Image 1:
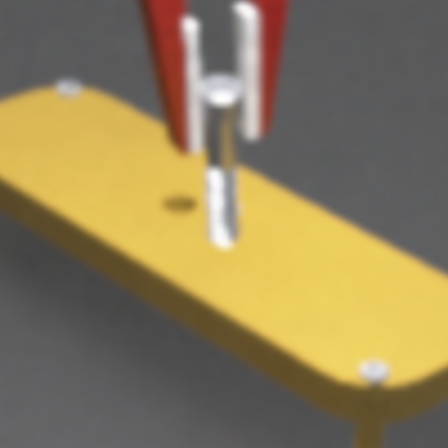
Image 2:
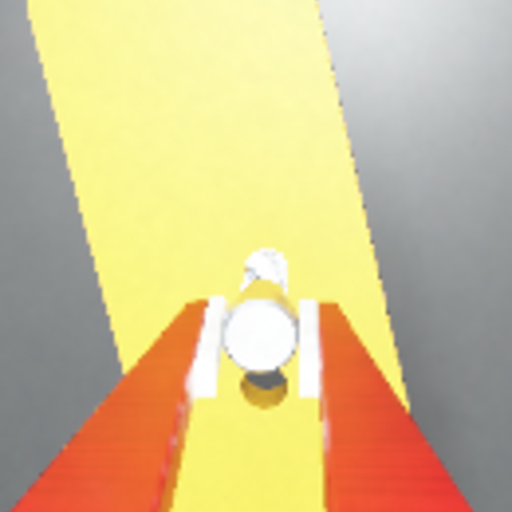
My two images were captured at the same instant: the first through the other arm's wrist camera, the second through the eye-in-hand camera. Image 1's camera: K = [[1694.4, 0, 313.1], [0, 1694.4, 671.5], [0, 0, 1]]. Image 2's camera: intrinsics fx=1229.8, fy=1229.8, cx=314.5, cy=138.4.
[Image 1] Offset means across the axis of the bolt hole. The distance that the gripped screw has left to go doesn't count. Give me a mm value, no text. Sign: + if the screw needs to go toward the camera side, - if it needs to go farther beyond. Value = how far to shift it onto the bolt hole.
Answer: -16.4
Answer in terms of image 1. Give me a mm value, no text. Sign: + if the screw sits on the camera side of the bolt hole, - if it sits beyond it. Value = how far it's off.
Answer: 16.4
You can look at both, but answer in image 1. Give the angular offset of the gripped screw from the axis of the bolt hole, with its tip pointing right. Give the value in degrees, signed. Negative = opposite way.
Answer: 2
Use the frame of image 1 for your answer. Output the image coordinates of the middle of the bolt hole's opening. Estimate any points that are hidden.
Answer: (180, 204)
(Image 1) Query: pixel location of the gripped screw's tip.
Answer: (223, 237)
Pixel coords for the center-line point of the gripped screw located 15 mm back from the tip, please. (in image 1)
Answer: (221, 161)
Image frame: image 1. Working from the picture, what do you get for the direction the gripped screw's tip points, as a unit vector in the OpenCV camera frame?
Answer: [-0.01, 0.73, 0.68]
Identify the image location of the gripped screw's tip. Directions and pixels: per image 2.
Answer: (266, 268)
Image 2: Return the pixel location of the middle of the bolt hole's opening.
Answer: (264, 386)
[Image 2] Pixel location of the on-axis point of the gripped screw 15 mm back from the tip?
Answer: (263, 301)
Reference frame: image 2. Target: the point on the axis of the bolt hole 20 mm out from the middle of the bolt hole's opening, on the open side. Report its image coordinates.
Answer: (256, 442)
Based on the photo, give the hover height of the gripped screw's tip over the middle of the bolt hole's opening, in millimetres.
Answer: 1.9
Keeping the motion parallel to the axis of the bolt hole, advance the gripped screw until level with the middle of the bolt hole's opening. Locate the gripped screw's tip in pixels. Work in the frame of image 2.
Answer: (266, 264)
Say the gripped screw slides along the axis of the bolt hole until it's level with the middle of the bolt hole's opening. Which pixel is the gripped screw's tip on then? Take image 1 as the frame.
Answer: (223, 246)
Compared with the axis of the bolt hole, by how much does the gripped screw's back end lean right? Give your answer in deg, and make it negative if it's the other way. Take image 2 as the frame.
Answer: 2
